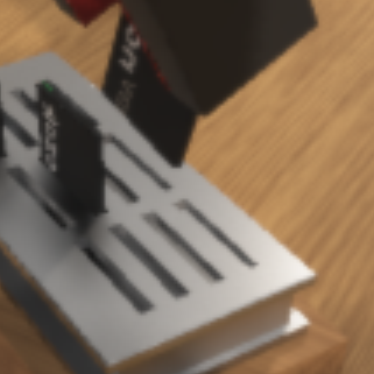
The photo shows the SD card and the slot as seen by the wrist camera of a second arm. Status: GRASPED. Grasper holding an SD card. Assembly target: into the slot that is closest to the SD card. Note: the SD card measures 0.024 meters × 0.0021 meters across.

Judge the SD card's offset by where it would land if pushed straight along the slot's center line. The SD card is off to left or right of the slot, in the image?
Left
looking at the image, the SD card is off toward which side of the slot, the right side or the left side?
the left side
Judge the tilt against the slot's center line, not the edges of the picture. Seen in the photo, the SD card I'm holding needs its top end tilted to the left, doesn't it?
Yes
